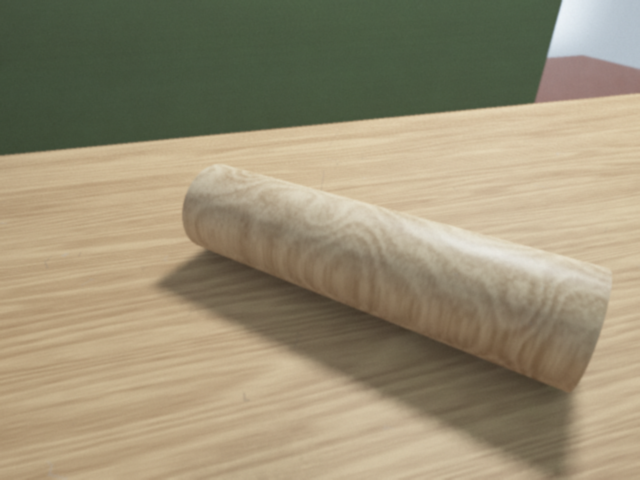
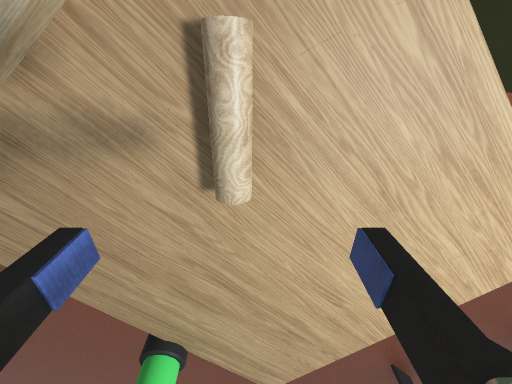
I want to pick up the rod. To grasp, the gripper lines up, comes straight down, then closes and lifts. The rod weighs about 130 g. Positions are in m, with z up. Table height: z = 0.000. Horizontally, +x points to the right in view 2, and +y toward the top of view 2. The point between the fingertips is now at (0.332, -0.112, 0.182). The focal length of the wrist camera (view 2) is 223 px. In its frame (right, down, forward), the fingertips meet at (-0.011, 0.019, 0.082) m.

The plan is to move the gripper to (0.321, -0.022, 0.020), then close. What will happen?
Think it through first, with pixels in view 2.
Open fingertips: (166, 22) and (283, 24)
Their height above the table: 0.020 m
Way in: clear.
The fingers overlap it by 0.022 m from their tips.
Width at the pads: 0.041 m
Once gripped, the pads press on it head-on.
Weight: about 130 g
Center of mass: (231, 123), 0.079 m horizontally from the middle of where it's gripped
The pads can hold that.
Answer: It's held firmly, and lifts cleanly.

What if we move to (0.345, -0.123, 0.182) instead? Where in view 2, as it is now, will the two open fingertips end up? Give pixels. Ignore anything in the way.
(137, 263) and (380, 262)

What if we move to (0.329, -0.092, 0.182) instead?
(62, 193) and (356, 194)
